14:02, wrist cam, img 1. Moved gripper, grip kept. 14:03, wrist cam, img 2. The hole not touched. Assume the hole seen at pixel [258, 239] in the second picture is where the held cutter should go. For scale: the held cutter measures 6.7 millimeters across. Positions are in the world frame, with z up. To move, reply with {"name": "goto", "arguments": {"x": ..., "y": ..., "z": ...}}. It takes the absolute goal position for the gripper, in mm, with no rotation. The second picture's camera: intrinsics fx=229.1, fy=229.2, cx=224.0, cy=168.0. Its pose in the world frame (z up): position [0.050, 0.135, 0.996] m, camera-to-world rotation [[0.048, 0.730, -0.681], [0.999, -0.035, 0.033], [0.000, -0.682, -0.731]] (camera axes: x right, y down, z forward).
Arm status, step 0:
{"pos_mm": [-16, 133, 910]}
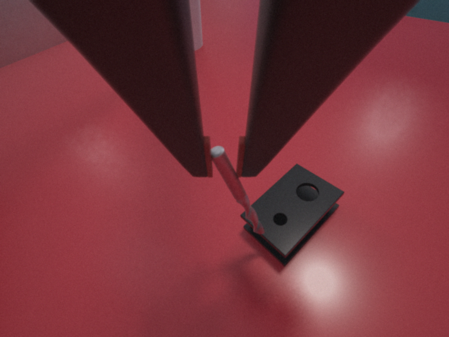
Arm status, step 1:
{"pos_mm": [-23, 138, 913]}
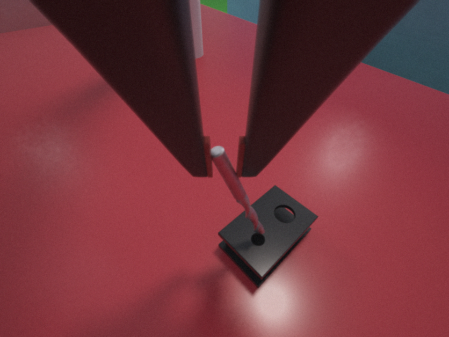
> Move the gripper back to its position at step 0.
{"name": "goto", "arguments": {"x": -16, "y": 133, "z": 910}}
